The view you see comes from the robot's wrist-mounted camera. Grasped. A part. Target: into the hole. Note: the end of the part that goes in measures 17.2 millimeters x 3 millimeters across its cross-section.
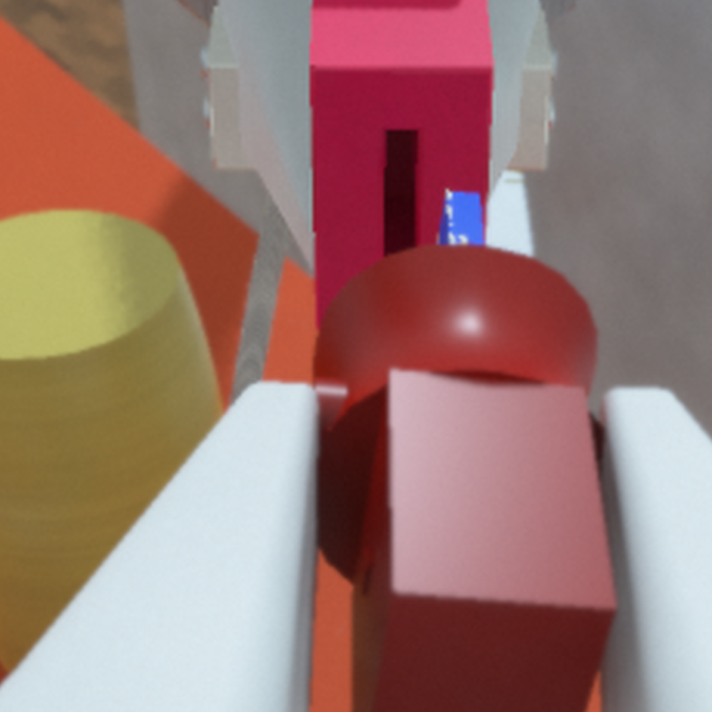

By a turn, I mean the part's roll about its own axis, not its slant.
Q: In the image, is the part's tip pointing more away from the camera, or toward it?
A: Away

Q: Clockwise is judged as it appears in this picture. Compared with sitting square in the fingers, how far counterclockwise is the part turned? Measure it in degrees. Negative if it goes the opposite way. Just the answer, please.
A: -7
